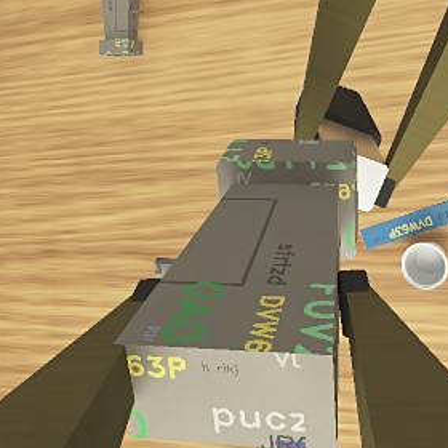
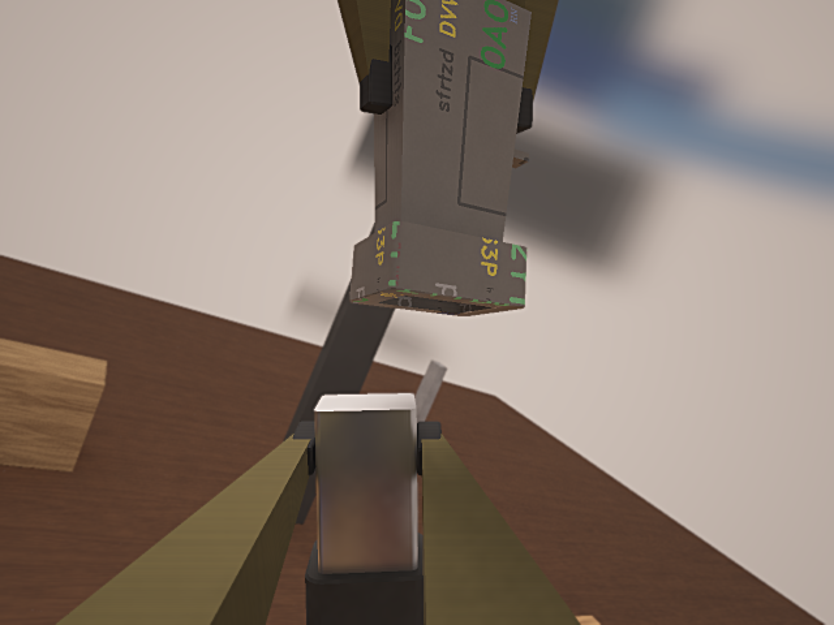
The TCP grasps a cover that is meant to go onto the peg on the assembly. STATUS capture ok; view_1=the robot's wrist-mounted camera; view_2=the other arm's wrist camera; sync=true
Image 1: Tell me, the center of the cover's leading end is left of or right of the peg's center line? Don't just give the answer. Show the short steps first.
Leading end at [295, 185], peg at [345, 177]
Gap along the axis ≈ 22.8 mm
Pushed straight on, it lands at [295, 161]
Its miss has a component of 47.9 px left
Scale that way ≈ 3.23 px/mm
Offset = 47.9 / 3.23 = 14.8 mm
Answer: left
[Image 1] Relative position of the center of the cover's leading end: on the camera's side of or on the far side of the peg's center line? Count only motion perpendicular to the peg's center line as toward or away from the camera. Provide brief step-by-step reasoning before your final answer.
Image 1: leading end at [295, 185], peg at [345, 177]
Image 2: leading end at [434, 305], peg at [366, 401]
Let g be the gap along the axis, d the offset away from image 1's camera, and s the offset to the right in image 1
s ≈ -14.8 mm
In image 1 it looks -1.0 mm out along the axis: 0.32 g + 0.94 d + 0.11 s = -1.0
In image 2 it looks 22.2 mm out along the axis: 0.97 g + 0.21 d - 0.1 s = 22.2
Solving: g = 22.9 mm, d = -7.1 mm
Answer: camera's side
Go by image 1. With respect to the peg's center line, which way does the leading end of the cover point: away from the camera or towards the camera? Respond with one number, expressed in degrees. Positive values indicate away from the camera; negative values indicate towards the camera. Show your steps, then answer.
Leading end at [295, 185]
50 mm back along its center line: [258, 298]
If it were straight, that would be at [294, 267]
The difference has a component of 29.0 px away from the camera
At about 4.62 px/mm, that's 29.0 / 4.62 = 6.3 mm
Its rear end leans asin(6.3 / 50) = 7° that way, so its leading end points towards the camera
Answer: -7
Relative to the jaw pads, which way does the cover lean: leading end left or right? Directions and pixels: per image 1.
right
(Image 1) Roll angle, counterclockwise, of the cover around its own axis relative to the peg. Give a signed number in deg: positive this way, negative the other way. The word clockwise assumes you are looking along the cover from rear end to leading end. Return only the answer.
23
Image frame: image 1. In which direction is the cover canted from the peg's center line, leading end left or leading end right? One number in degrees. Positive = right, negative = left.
9
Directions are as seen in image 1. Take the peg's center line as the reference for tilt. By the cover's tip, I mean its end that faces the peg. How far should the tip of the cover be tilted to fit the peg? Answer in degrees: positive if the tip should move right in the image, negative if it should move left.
-9°
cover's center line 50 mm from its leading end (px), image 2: [445, 108]
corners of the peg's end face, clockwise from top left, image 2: [322, 395], [413, 393], [416, 409], [313, 411]
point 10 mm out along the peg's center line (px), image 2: [366, 360]
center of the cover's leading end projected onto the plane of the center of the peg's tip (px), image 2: [435, 399]
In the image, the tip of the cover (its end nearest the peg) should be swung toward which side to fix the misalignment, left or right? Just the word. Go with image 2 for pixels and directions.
right
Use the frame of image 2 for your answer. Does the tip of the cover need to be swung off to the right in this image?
Yes.
